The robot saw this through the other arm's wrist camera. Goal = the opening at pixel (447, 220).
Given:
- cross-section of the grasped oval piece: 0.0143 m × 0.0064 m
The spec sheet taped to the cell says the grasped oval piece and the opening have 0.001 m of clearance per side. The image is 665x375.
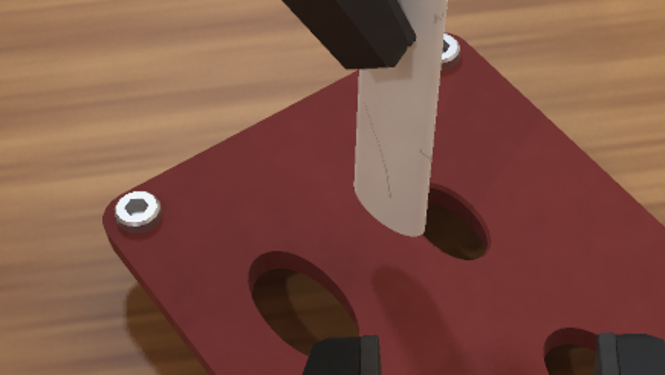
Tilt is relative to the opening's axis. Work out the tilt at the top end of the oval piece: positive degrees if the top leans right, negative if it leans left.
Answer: +7.0°
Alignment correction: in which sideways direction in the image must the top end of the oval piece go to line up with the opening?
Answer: Left
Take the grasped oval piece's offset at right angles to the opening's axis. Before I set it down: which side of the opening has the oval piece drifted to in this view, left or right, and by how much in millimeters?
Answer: Left, 8.3 millimeters
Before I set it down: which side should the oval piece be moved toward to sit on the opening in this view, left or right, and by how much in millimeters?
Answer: Right, 8.3 millimeters
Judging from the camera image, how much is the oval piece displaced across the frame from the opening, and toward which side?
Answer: 8.3 mm toward the left
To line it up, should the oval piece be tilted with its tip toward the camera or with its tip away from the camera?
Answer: Tilt it 7.3° with its tip away from the camera.
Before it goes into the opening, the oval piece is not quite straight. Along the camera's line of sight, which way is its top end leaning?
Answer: Away from the camera
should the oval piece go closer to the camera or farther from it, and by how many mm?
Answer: farther from the camera, 5.3 mm
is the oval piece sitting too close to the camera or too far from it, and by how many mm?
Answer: too close to the camera, 5.3 mm
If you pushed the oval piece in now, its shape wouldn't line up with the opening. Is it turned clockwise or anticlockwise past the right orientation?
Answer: It's turned anticlockwise past it.
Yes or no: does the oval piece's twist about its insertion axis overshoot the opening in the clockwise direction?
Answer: No
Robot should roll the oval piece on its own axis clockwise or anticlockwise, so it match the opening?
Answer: clockwise
